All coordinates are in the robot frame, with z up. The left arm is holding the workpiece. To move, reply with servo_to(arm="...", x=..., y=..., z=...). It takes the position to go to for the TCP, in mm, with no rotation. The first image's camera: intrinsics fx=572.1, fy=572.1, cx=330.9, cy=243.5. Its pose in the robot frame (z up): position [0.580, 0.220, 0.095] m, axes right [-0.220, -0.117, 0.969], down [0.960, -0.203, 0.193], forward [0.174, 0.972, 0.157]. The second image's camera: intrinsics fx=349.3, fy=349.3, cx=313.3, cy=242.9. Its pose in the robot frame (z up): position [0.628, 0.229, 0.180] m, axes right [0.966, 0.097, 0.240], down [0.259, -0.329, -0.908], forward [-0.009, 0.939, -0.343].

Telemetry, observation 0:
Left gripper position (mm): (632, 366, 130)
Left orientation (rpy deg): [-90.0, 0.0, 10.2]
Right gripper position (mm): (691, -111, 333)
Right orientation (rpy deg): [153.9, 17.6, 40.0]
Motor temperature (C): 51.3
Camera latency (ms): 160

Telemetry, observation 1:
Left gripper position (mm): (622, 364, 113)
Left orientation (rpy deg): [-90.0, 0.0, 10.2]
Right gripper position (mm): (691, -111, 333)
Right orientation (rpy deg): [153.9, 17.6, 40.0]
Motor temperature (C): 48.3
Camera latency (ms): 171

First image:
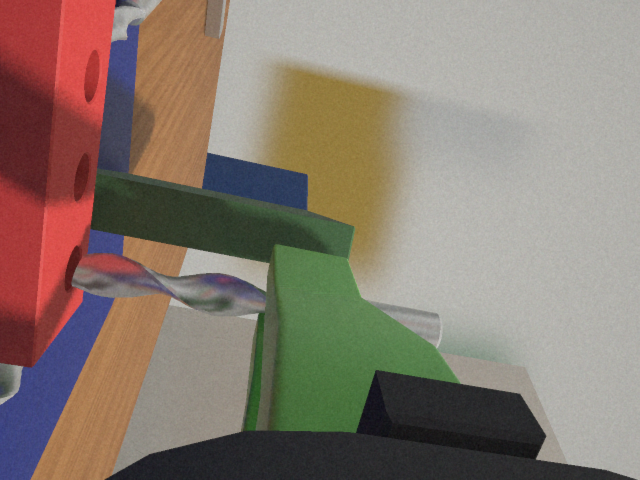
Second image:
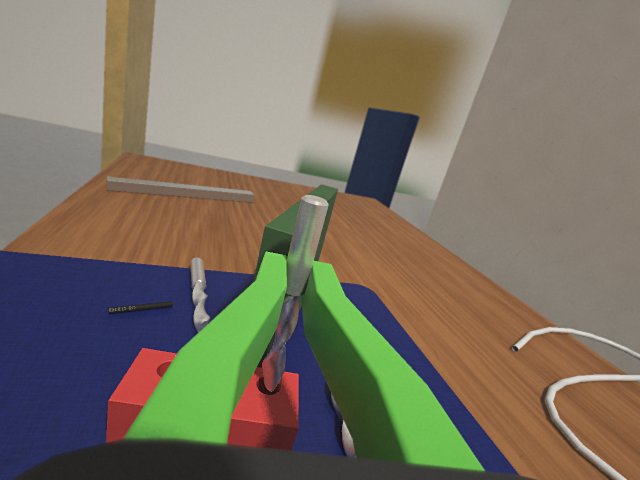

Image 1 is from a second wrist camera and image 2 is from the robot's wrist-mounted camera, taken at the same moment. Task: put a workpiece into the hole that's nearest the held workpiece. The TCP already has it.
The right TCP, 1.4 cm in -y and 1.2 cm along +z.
servo_to(arm="right", x=691, y=-125, z=345)
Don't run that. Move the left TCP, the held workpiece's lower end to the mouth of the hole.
servo_to(arm="left", x=622, y=364, z=112)
